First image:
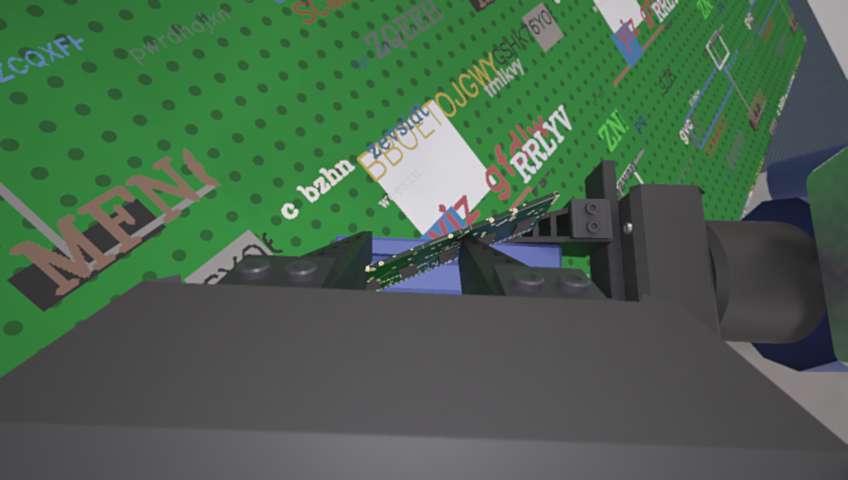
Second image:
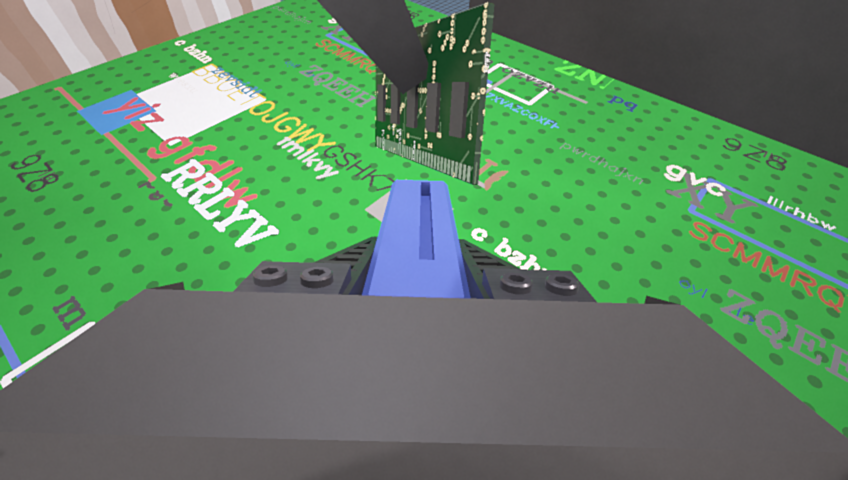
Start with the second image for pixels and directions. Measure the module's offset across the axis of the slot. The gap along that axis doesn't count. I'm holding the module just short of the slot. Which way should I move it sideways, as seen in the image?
Right.
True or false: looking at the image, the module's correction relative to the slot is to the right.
True
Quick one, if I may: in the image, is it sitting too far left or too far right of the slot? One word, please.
left
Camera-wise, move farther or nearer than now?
Farther
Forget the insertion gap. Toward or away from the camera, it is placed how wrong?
Too much toward the camera
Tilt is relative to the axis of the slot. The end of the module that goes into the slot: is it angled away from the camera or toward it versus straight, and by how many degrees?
Toward the camera, 4°
